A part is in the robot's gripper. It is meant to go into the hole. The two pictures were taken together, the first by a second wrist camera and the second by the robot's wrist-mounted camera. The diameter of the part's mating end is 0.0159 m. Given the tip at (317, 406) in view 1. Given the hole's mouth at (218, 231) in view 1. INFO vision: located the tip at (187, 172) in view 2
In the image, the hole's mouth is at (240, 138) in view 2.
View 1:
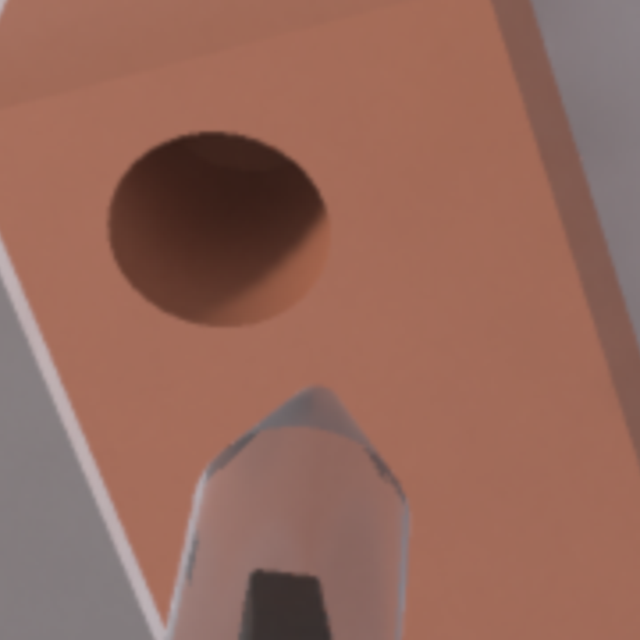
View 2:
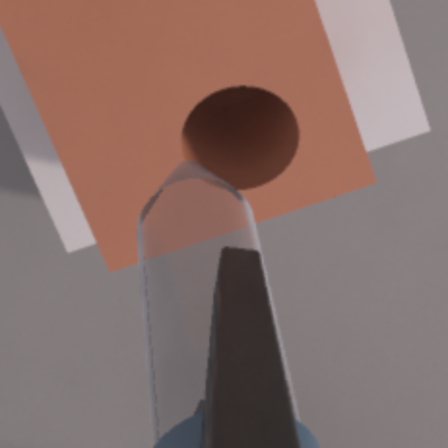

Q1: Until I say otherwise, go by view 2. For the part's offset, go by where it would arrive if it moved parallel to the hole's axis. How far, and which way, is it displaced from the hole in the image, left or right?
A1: 9 mm left
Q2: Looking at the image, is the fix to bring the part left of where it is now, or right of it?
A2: The fix is to bring it right.
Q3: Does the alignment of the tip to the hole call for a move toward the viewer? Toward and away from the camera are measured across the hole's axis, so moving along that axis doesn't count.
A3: no
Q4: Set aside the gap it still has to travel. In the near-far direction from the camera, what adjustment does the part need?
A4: Move it farther from the camera.
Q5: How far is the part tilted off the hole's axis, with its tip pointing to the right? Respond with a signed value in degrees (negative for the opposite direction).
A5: -1.1
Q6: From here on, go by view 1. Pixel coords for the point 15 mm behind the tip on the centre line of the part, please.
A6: (300, 524)
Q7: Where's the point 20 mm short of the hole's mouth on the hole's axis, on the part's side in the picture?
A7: (192, 361)
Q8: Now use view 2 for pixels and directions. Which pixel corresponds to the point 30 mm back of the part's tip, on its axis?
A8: (206, 302)
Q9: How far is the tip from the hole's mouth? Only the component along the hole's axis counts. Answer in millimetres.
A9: 18 mm
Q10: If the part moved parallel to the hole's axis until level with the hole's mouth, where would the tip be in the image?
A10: (180, 112)
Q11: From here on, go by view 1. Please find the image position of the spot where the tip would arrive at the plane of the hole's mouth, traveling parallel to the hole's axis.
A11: (329, 289)
